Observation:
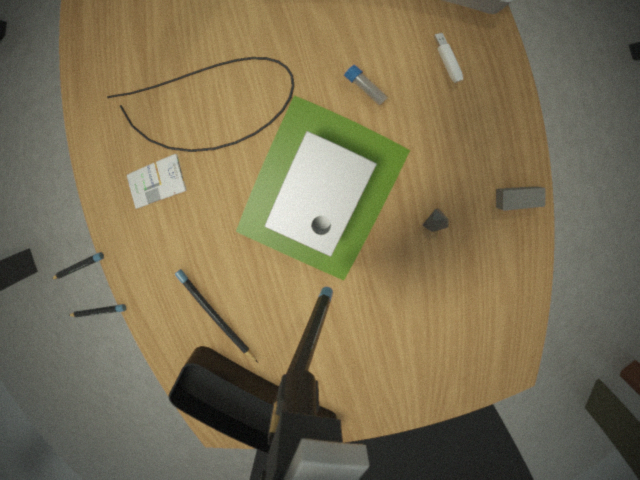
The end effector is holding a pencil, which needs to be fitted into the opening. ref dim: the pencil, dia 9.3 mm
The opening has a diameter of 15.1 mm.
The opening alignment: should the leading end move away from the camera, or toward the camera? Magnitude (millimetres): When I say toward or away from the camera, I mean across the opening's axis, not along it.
Toward, 45.1 mm

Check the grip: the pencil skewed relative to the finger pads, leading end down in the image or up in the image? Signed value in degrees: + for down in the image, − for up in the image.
-3.6

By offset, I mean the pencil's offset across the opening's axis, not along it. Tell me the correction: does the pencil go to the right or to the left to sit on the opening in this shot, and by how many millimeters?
To the left, 6.7 millimeters

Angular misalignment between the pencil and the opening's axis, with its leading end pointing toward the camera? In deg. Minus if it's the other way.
+0.7

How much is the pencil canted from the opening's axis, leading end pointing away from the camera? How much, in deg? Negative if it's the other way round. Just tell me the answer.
-0.7

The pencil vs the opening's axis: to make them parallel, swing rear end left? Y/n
No

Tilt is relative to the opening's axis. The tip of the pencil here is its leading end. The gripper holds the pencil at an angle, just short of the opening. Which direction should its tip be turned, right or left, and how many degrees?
Left, 8.4 degrees
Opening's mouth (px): (321, 225)
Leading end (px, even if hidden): (327, 291)
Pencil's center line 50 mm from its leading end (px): (313, 328)
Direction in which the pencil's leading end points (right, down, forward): [0.20, -0.26, 0.94]
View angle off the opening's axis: 12.5°

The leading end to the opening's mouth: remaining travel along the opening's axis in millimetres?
Unclear when looking along the axis: about 5 to 27 mm. A look from the side would settle it.
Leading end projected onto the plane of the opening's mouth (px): (327, 282)
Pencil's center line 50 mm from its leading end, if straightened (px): (326, 328)
